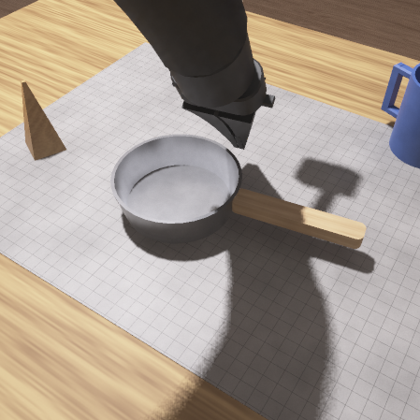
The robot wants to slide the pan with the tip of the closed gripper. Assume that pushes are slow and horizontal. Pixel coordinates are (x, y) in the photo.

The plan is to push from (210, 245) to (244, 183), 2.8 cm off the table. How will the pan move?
It slides, and turns counterclockwise by about 25° (seen from above).
